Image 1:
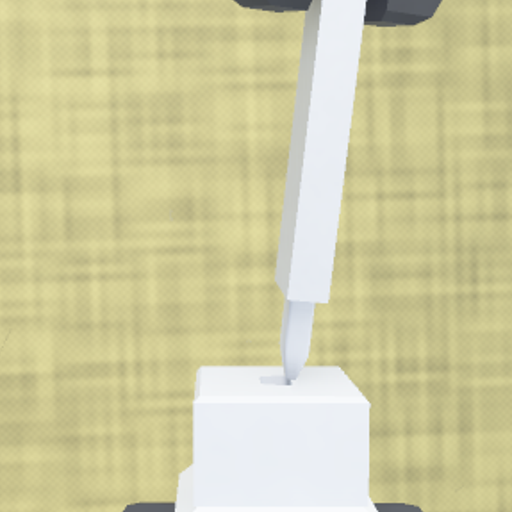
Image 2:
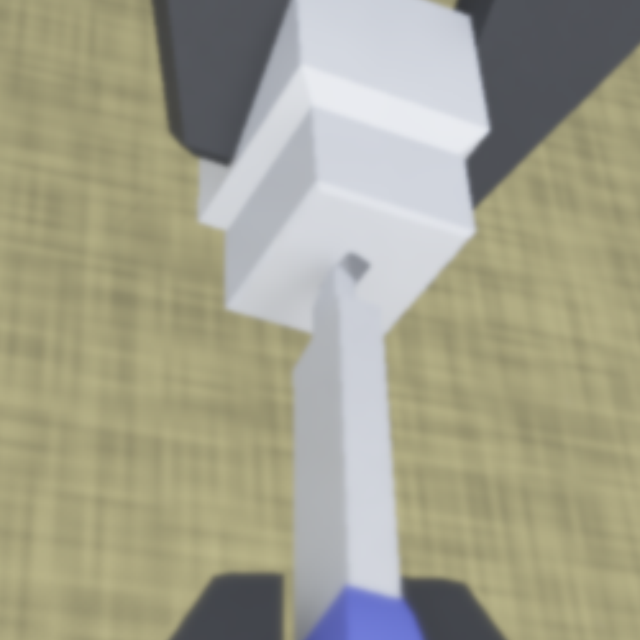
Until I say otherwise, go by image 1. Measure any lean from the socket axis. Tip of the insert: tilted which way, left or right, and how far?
6° to the left
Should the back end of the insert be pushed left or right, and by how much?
Left, 6°
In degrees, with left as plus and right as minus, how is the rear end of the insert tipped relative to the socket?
-6°
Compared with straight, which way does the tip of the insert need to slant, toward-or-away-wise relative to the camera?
Toward the camera
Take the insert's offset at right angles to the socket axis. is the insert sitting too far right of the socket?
yes
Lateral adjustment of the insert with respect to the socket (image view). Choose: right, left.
Left
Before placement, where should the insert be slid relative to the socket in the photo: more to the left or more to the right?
It should be slid more to the left.
